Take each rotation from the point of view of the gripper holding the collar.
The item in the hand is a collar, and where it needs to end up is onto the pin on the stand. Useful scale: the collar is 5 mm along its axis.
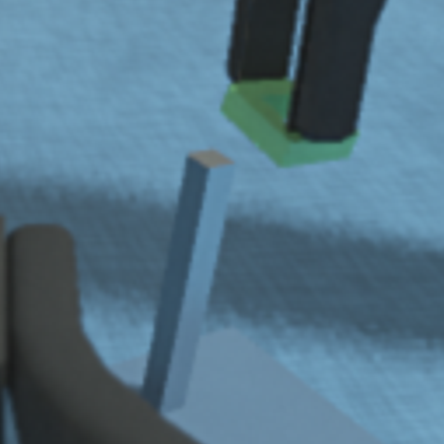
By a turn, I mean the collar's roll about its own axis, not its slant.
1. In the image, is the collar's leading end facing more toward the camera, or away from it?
Away

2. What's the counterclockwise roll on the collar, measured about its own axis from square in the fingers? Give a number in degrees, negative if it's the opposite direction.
17

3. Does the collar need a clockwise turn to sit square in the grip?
Yes
